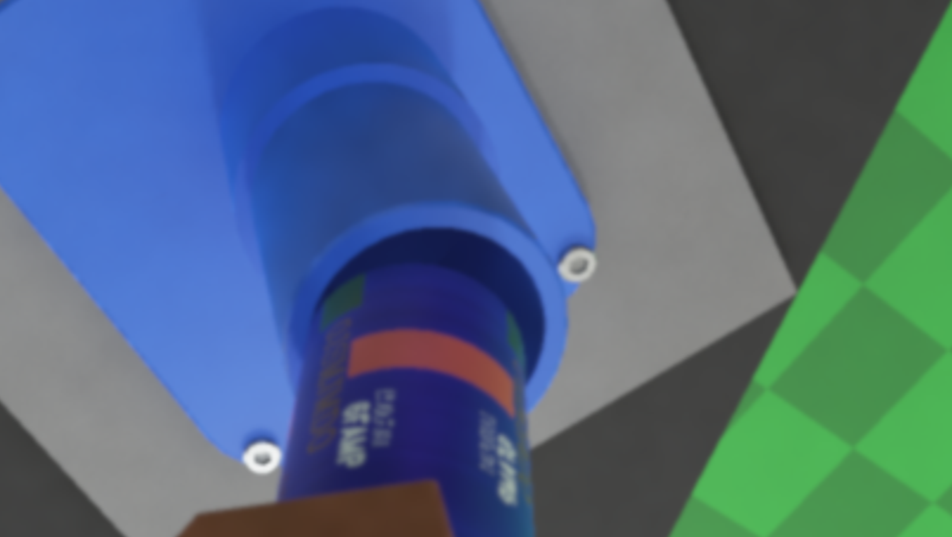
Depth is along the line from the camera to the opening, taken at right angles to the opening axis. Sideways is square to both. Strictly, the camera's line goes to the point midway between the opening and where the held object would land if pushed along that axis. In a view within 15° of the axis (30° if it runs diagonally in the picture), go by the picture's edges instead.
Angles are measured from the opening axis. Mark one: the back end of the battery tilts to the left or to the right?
left
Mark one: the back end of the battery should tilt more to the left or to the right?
right
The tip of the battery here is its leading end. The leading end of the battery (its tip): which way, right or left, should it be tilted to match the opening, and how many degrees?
Left, 13°
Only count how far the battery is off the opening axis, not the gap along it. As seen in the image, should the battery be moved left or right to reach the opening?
Right
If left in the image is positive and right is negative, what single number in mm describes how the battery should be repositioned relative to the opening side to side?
-1.9 mm
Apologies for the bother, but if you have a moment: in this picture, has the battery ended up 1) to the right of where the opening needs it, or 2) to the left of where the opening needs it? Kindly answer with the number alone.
2
